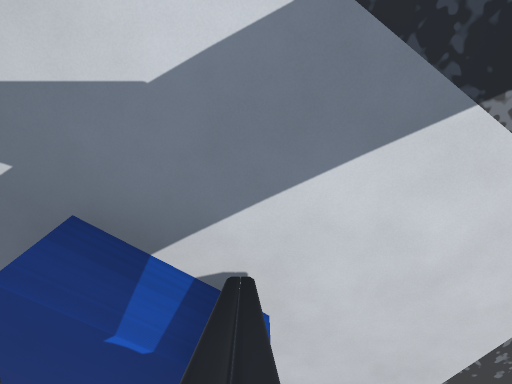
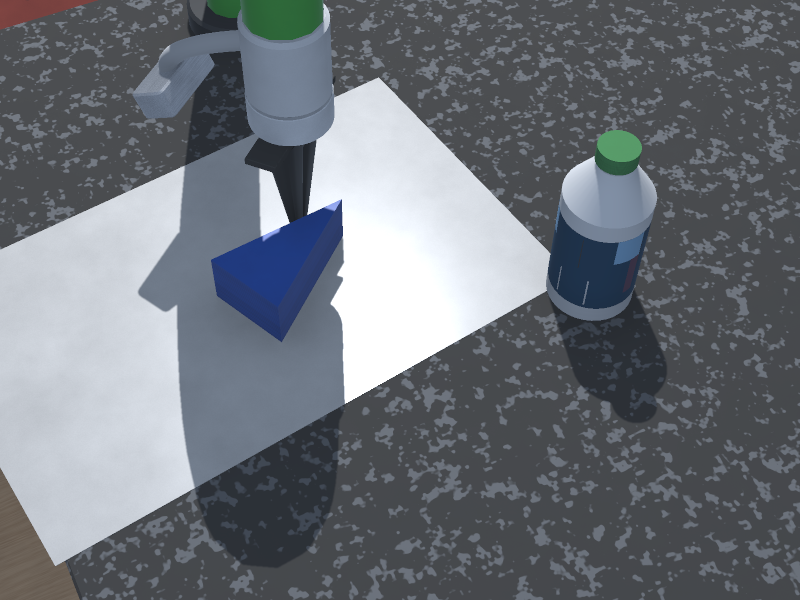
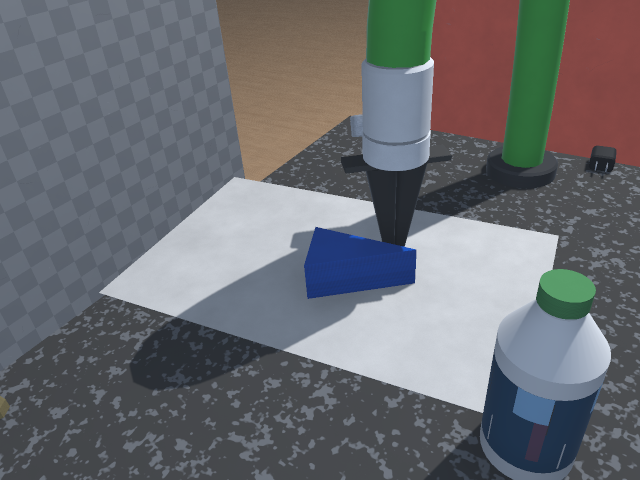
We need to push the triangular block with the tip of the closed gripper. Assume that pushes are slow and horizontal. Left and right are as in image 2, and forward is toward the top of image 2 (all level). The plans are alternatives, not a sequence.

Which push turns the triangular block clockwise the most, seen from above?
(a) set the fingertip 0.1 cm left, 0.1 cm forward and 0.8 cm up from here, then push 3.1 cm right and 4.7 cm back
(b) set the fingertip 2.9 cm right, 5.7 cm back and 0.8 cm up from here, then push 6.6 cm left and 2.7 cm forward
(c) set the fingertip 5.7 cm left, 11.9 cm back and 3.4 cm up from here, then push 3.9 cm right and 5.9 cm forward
(a)
